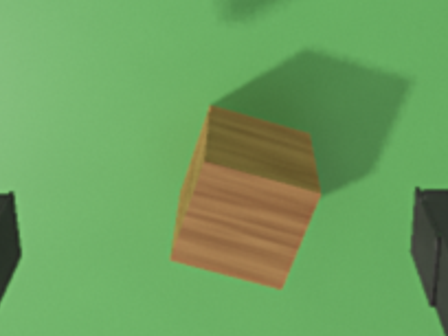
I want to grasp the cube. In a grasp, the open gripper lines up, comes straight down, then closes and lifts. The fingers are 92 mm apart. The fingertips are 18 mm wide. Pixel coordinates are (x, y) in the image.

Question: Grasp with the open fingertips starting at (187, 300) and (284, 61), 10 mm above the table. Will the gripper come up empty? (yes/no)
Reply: no
